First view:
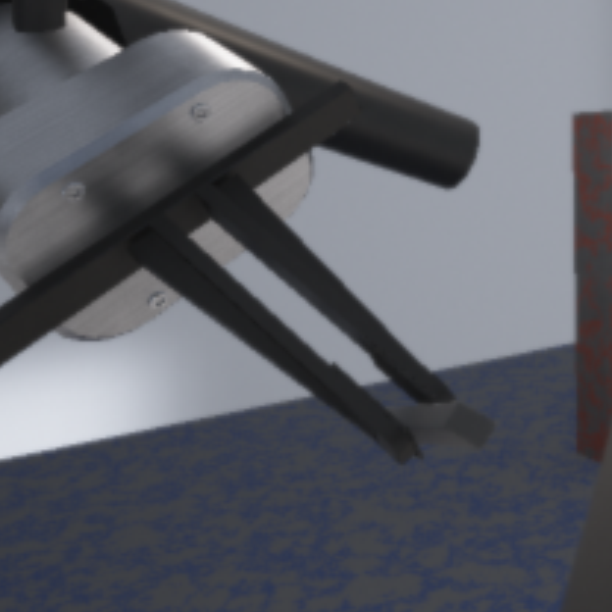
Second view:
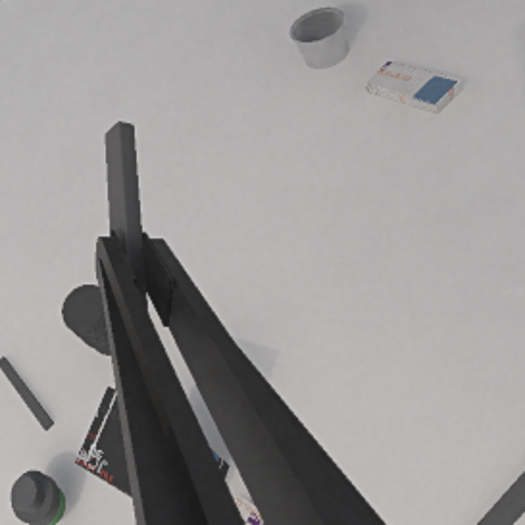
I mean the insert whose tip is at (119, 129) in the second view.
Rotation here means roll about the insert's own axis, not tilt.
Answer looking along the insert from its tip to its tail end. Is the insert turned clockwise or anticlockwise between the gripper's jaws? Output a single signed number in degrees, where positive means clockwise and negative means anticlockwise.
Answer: -18.6
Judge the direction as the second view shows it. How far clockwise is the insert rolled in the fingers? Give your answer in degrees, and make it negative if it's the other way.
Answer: 18.6
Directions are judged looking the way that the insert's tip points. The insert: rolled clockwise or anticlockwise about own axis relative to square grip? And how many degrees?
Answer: Clockwise, 18.6°
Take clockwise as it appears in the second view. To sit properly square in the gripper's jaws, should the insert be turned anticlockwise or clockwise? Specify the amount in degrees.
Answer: Anticlockwise, 18.6°
